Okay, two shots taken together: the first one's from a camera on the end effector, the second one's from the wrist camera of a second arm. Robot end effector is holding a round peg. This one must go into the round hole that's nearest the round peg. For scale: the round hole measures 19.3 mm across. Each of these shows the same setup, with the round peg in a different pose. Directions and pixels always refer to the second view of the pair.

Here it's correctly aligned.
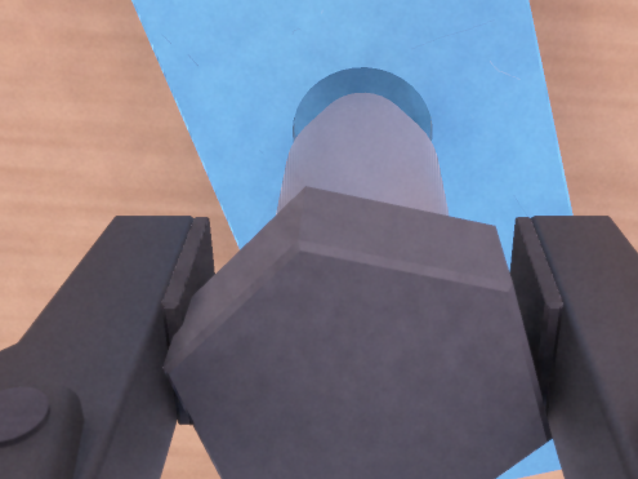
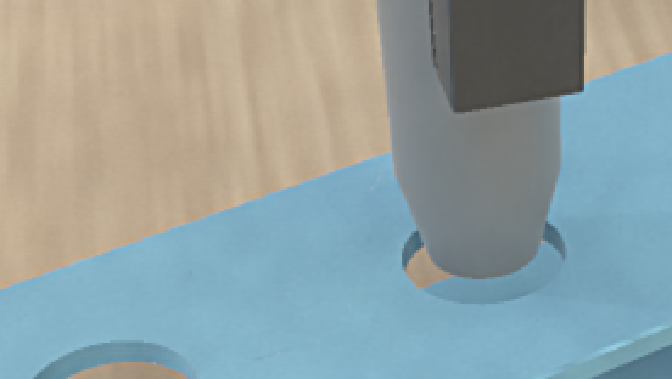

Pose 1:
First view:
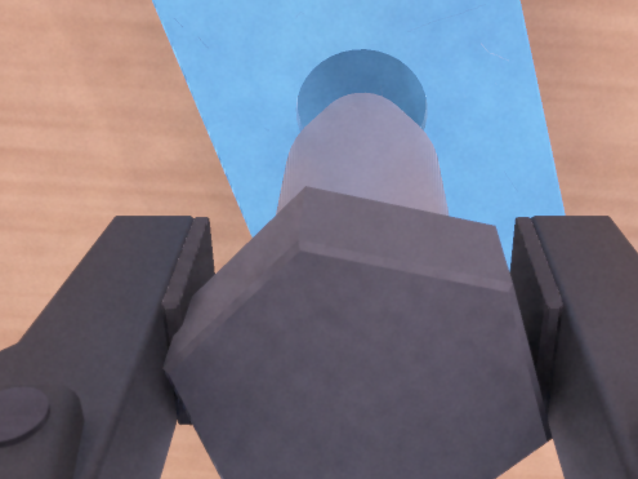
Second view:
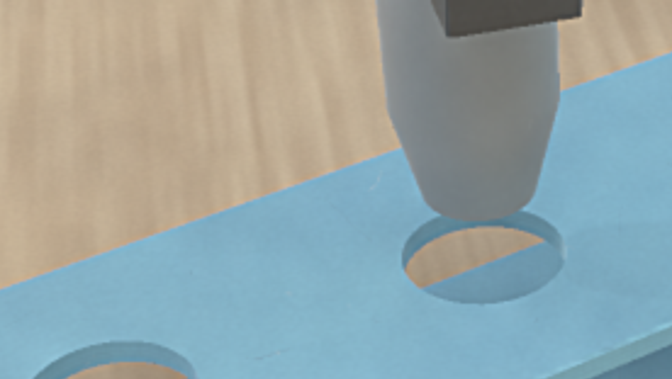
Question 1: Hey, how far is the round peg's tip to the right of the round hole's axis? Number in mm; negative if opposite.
-0.1
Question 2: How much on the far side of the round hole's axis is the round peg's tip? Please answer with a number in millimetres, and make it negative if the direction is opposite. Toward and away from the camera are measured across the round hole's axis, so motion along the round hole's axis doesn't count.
+0.1
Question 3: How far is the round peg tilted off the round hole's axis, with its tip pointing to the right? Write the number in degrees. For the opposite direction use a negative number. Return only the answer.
0
